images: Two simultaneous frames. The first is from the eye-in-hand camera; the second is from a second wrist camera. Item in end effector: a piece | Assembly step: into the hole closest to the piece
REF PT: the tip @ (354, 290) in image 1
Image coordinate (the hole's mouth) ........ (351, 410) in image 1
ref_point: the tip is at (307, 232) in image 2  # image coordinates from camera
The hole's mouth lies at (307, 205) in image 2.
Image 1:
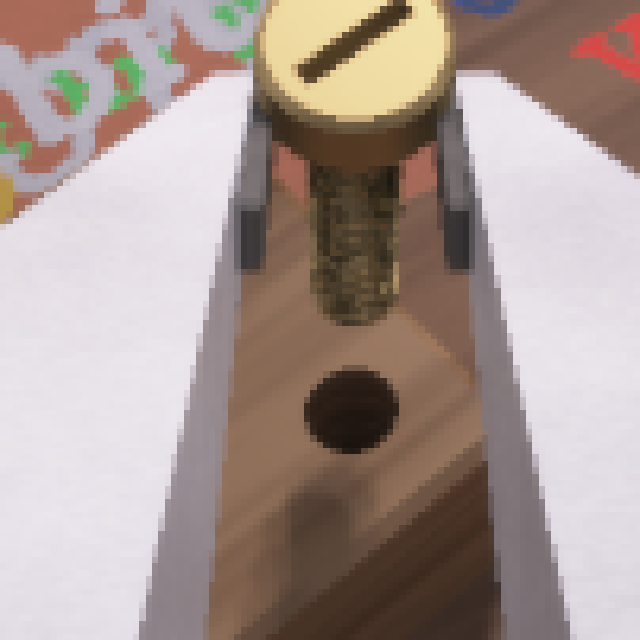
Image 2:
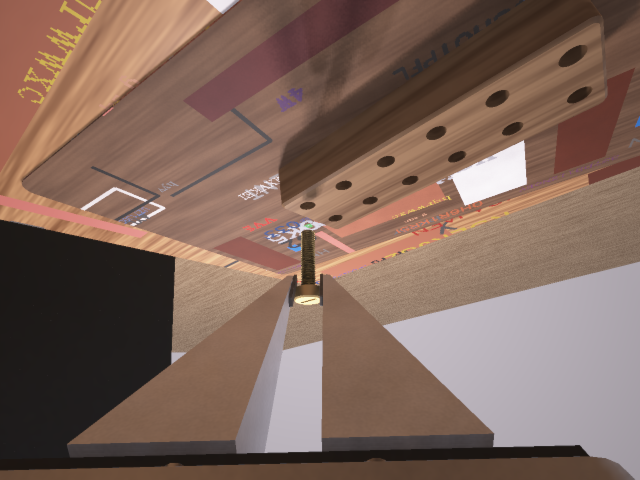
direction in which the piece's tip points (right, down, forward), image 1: [0.00, 0.53, 0.85]
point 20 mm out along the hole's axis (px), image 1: (325, 303)
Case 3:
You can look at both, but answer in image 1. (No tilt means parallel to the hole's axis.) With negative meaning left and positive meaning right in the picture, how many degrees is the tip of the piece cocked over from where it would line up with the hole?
-6°
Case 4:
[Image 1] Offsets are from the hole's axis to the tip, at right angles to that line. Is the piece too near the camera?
No
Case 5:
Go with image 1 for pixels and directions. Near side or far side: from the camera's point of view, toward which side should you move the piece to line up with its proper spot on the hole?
Near side
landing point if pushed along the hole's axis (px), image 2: (304, 209)
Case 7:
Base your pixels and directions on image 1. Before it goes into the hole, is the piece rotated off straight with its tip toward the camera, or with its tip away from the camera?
It's rotated with its tip away from the camera.
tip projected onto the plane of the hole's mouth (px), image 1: (371, 368)
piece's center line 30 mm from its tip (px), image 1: (354, 109)
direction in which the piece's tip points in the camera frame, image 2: [-0.02, -0.90, 0.44]
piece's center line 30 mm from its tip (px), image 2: (308, 283)
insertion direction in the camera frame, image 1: [0.11, 0.56, 0.82]
